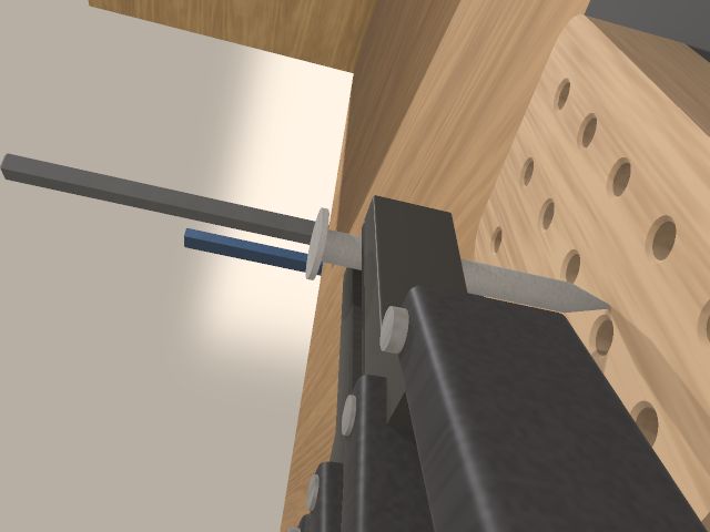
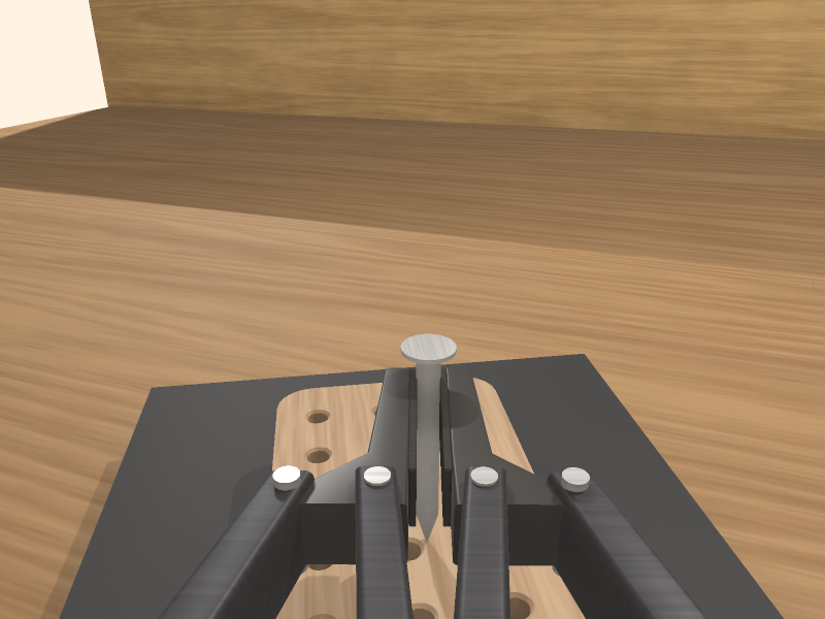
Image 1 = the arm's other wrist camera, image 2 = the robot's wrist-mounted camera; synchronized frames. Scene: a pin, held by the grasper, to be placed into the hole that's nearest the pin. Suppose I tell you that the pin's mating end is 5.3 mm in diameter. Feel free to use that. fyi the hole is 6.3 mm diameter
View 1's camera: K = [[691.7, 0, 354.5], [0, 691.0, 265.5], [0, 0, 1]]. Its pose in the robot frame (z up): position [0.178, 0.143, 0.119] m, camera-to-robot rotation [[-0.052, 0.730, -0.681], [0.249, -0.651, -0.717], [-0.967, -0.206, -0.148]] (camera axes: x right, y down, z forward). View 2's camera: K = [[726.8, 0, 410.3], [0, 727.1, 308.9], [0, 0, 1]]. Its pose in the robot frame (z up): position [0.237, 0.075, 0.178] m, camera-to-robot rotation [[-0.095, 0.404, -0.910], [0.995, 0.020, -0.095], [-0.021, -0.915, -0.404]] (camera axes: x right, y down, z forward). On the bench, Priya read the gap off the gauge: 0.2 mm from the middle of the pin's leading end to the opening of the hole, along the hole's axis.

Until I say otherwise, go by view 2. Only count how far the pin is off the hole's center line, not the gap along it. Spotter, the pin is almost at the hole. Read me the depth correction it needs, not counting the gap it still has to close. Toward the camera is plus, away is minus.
+3.0 mm
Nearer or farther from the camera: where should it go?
nearer
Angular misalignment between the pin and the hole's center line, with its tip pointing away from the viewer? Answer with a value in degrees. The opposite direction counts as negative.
1.4
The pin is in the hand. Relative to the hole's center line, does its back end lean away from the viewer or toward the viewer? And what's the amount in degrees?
toward, 1.4°
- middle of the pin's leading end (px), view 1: x=608, y=306
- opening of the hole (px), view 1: x=600, y=336
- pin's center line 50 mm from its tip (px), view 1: x=328, y=246
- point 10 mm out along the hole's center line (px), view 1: x=547, y=325
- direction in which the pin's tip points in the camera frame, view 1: [0.96, 0.20, 0.18]
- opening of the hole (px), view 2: x=407, y=548
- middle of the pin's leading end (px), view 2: x=426, y=539
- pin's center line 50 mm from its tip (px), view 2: x=428, y=356
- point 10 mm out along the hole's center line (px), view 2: x=407, y=514
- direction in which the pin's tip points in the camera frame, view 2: [0.00, 0.90, 0.43]
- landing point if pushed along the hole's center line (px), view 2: x=426, y=539
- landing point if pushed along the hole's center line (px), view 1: x=609, y=306
